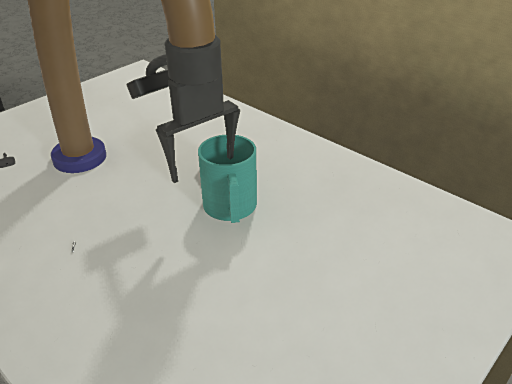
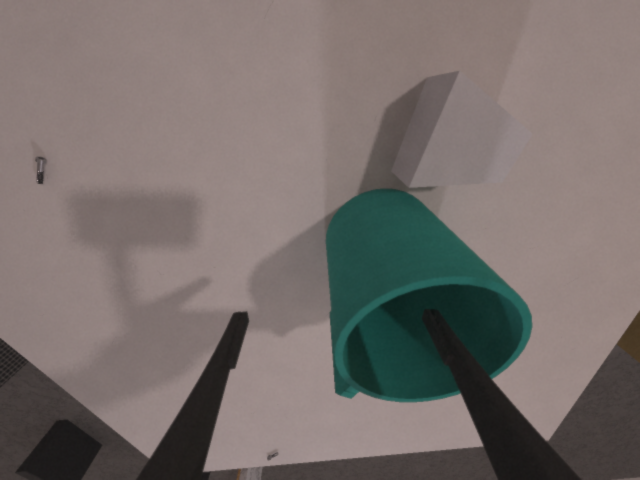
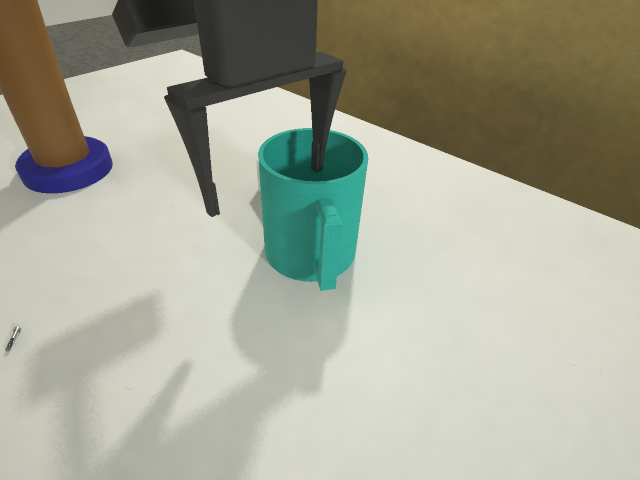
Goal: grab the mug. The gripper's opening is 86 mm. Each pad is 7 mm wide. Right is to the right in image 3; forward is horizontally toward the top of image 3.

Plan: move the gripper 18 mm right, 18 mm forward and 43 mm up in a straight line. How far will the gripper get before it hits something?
All the way
